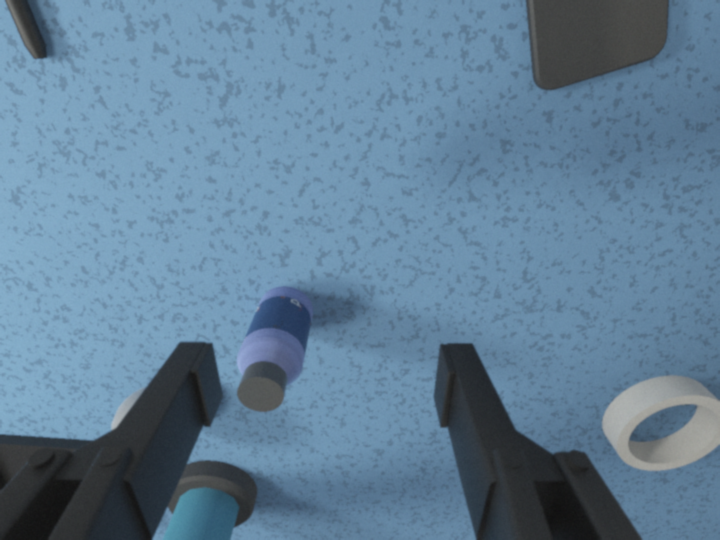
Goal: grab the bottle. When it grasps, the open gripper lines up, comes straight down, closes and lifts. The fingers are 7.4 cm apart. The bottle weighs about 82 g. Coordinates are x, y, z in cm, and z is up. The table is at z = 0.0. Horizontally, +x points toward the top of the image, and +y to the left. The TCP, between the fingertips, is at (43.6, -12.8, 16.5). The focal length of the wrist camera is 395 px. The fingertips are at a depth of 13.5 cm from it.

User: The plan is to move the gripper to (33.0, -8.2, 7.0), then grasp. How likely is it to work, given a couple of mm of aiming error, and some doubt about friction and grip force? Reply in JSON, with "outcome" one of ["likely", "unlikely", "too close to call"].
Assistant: {"outcome": "unlikely"}

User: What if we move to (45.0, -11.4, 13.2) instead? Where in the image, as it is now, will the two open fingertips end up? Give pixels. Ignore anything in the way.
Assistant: (202, 286) and (388, 287)

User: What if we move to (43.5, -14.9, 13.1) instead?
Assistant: (295, 315) and (471, 316)

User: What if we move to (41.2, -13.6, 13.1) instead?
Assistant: (268, 359) and (435, 360)

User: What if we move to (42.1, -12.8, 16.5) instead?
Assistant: (225, 402) and (432, 403)
